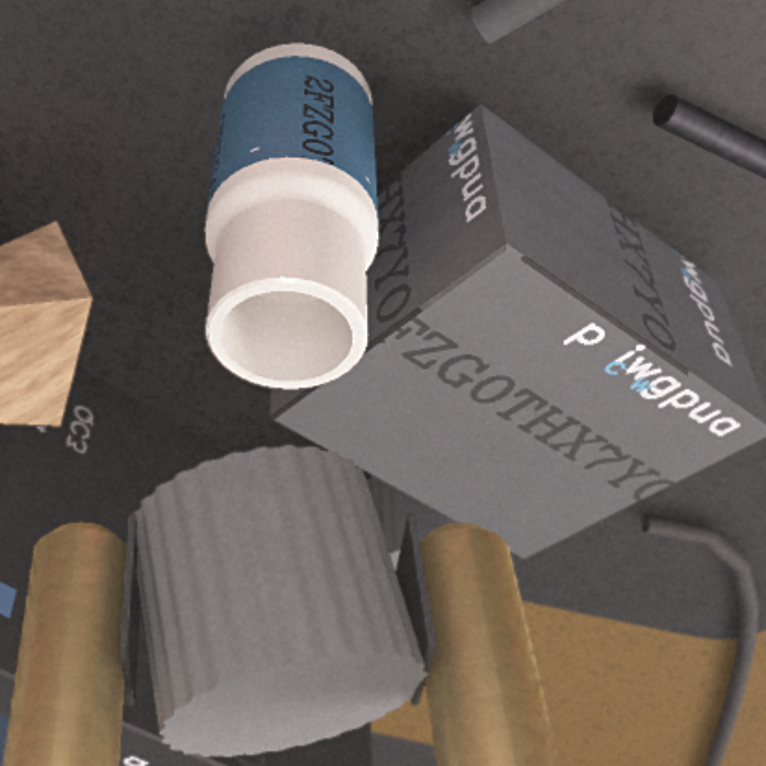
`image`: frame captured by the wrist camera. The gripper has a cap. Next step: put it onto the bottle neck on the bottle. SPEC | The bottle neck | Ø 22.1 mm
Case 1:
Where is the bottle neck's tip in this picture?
(286, 338)
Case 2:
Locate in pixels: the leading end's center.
(249, 510)
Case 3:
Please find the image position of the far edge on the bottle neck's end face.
(282, 388)
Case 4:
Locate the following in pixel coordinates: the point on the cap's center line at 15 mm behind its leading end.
(278, 635)
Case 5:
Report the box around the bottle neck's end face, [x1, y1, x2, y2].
[209, 282, 364, 388]
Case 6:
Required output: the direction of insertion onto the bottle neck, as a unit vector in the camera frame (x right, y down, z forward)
[0.09, -0.65, 0.75]
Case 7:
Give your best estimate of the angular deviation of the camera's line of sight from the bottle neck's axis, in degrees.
47 deg
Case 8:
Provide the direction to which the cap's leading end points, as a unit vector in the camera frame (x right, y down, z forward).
[-0.19, -0.73, 0.66]
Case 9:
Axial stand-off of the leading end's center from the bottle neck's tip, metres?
0.0265 m
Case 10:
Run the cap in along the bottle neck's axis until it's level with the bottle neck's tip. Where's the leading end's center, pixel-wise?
(261, 344)
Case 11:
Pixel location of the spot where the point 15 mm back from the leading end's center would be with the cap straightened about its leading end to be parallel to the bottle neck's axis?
(240, 630)
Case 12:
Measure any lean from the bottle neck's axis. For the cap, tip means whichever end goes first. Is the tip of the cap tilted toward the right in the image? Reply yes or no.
no
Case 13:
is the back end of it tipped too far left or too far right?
right
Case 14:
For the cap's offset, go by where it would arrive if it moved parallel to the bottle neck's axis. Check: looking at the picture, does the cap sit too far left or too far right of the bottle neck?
Too far left
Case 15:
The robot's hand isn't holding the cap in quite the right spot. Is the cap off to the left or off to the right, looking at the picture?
It's off to the left.
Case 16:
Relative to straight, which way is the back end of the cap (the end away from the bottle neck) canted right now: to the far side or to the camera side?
Far side
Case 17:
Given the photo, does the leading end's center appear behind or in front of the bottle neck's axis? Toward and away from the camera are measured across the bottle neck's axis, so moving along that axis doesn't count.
Behind
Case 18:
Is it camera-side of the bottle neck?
No.
